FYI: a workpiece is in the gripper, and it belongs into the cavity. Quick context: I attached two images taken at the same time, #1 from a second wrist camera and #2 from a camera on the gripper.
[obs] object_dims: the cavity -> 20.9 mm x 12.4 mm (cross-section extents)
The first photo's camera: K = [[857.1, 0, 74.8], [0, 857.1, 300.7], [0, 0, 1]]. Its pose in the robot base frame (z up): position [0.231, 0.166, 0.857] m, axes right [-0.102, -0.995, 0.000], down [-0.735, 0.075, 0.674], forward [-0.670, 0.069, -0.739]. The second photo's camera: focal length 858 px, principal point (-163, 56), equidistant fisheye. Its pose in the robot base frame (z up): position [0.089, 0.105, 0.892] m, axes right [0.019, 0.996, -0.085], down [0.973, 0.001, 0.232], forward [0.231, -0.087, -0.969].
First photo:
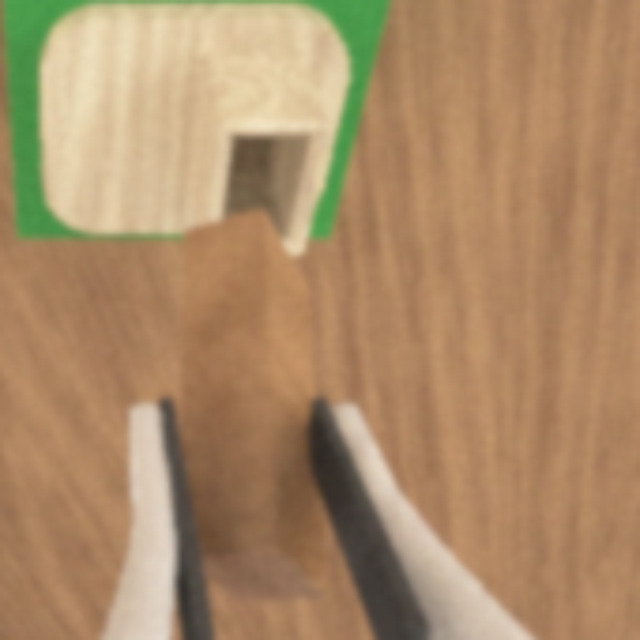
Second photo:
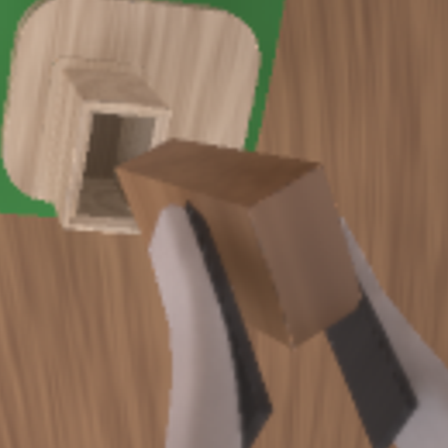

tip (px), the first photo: (248, 256)
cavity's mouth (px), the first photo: (263, 194)
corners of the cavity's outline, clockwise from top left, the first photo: (233, 139), (313, 139), (290, 244), (218, 244)
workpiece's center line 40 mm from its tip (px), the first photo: (255, 517)
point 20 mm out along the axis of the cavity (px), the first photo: (286, 274)
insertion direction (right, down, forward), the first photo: [0.00, -0.67, 0.74]
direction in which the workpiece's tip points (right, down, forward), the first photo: [0.09, -0.84, 0.53]
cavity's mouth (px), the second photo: (117, 169)
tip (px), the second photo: (163, 205)
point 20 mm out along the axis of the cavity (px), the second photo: (143, 212)
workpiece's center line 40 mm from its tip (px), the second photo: (280, 247)
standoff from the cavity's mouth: 16 mm
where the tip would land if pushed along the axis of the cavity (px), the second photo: (141, 172)
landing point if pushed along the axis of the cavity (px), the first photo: (233, 194)
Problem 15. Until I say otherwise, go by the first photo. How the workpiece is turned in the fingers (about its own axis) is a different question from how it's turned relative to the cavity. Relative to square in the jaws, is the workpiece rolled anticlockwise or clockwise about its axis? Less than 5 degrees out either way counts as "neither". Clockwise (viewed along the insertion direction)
anticlockwise
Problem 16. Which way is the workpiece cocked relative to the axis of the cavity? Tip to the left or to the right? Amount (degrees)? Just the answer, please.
right, 10 degrees
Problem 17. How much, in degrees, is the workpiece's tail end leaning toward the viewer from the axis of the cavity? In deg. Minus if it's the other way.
-13
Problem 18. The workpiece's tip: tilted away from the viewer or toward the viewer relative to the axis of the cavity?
toward
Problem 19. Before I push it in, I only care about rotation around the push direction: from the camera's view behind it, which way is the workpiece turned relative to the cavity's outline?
Counterclockwise
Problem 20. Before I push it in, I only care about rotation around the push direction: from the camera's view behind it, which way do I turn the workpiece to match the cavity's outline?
Clockwise
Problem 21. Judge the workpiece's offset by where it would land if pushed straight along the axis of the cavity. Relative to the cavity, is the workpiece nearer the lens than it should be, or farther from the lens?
Nearer
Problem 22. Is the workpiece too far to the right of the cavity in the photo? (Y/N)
N
